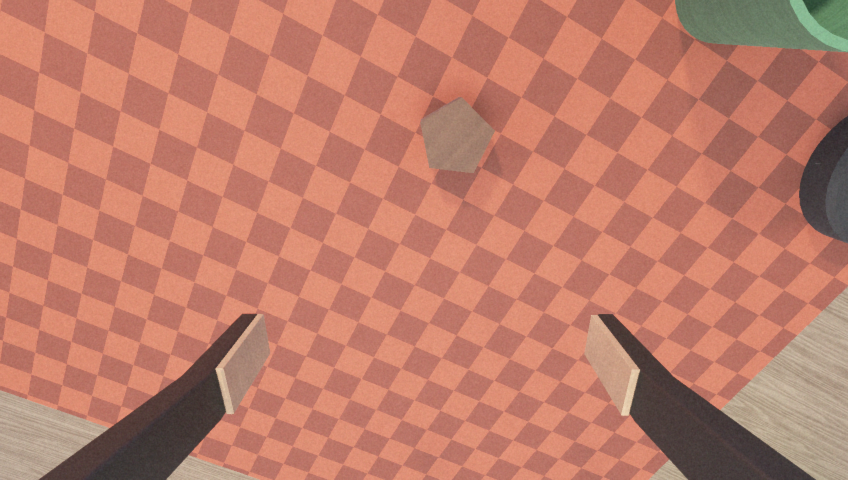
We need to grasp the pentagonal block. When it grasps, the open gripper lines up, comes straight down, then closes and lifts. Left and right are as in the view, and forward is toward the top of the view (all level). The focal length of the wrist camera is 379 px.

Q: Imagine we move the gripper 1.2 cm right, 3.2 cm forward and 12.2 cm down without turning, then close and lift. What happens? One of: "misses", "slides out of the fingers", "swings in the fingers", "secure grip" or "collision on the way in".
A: secure grip

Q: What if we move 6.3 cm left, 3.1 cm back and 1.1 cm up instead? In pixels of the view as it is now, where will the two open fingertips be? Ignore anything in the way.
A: (64, 437) and (380, 438)

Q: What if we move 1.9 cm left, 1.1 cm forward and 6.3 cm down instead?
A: (276, 231) and (492, 231)

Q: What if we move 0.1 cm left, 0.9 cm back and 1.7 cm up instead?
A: (246, 397) and (603, 398)

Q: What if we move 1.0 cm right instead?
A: (299, 333) and (618, 334)
